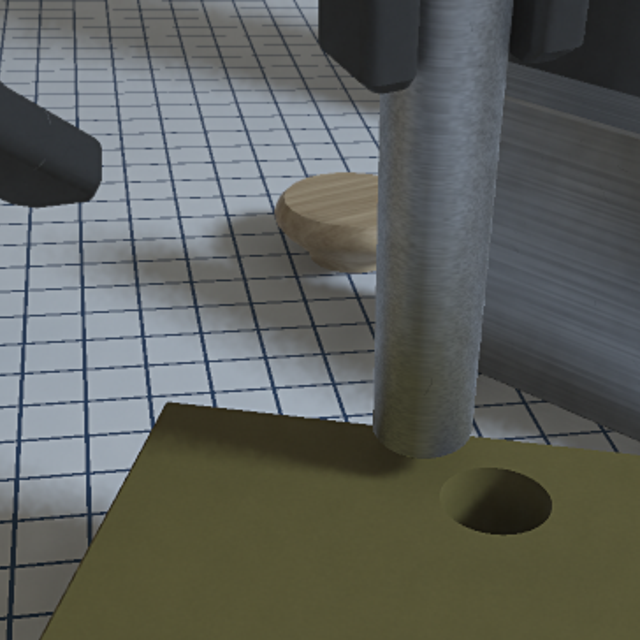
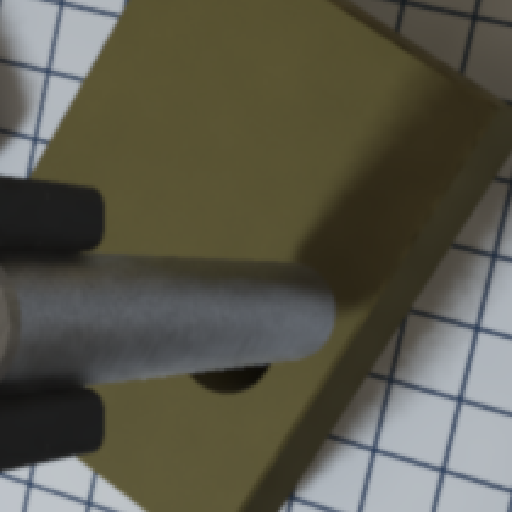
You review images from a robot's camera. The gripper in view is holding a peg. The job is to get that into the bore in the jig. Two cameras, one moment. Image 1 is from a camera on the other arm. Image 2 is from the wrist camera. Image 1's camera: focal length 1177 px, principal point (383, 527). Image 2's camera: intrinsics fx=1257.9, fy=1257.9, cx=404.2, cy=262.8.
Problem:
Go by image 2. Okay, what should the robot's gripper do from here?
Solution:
Swing the peg's back end 5° down in the image and 4° closer to the camera, pivoting on its tip. Shift the peg 2.0 mm down in the image and 14.5 mm farther from the camera. Then slide it straight in.
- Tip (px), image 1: (422, 429)
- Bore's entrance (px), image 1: (495, 500)
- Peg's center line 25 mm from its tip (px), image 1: (430, 288)
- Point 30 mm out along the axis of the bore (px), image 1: (519, 318)
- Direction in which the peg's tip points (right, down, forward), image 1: [-0.02, 0.72, 0.70]
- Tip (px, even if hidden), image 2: (292, 311)
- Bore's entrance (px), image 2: (225, 342)
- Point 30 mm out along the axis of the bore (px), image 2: (139, 366)
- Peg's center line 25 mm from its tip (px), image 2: (213, 314)
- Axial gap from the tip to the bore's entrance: 5.6 mm
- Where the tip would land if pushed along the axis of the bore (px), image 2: (304, 307)
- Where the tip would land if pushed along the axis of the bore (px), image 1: (419, 460)
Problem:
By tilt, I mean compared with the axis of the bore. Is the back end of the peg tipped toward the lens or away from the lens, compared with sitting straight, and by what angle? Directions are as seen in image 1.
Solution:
Toward the lens, 7°
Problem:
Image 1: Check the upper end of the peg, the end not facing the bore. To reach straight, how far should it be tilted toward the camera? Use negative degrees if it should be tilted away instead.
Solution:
-7°
